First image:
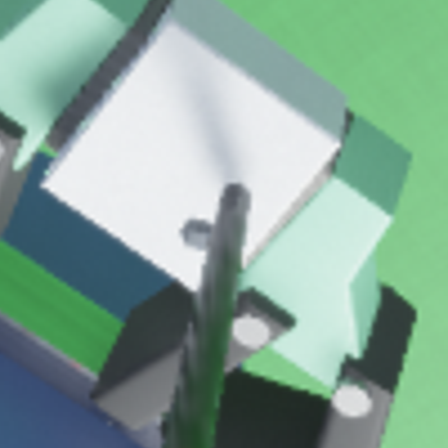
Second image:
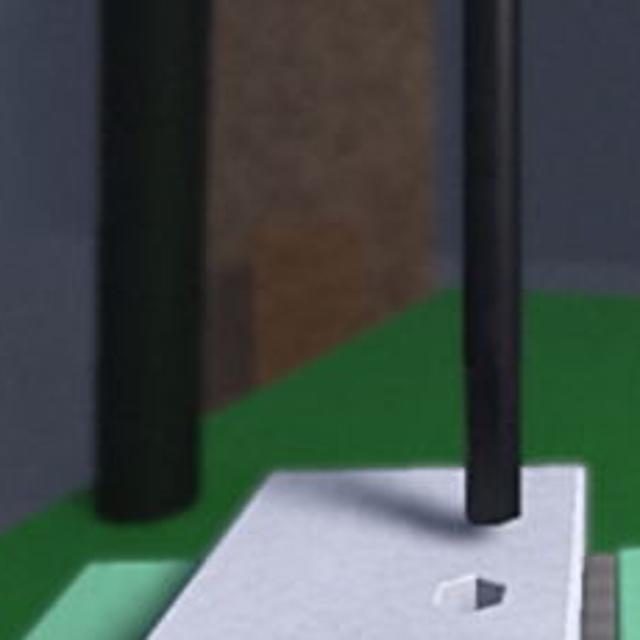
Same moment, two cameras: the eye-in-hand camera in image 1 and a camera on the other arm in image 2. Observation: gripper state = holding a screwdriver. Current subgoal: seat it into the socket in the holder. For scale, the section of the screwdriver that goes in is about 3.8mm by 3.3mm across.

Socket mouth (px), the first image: (196, 233)
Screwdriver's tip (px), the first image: (235, 196)
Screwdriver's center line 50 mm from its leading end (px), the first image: (197, 391)
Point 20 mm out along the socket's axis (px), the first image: (172, 313)
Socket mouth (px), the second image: (470, 593)
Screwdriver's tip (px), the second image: (492, 517)
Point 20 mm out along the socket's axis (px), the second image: (468, 252)
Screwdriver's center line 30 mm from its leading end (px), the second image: (492, 47)
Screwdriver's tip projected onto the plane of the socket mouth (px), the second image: (492, 538)
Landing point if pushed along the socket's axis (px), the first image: (237, 192)
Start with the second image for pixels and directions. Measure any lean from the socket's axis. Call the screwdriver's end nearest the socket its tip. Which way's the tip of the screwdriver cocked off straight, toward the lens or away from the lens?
Toward
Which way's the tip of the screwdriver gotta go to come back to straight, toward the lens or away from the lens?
Away
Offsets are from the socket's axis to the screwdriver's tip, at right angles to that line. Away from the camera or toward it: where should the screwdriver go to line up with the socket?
Toward it
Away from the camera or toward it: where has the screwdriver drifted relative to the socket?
Away from it
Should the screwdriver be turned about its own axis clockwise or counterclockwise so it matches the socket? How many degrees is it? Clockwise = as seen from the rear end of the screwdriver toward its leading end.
Clockwise, 17.9°
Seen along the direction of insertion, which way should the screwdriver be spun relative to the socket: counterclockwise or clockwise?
It should be spun clockwise.
